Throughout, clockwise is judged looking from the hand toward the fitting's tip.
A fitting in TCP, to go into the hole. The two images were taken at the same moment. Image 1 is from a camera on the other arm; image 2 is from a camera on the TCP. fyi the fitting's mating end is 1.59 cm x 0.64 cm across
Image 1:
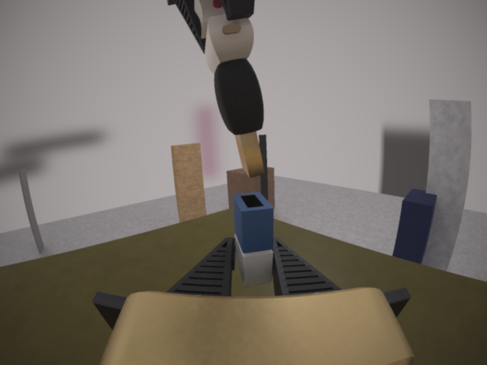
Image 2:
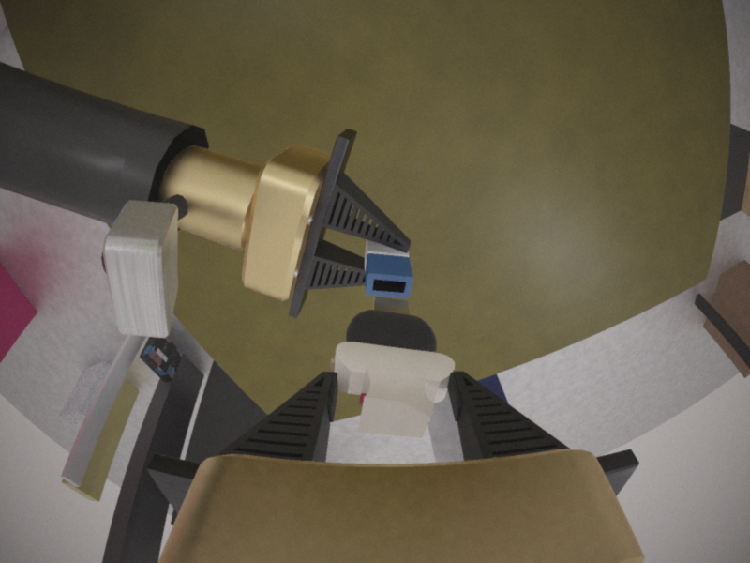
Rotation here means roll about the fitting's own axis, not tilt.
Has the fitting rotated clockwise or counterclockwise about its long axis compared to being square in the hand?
clockwise
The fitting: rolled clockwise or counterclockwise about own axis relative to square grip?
clockwise
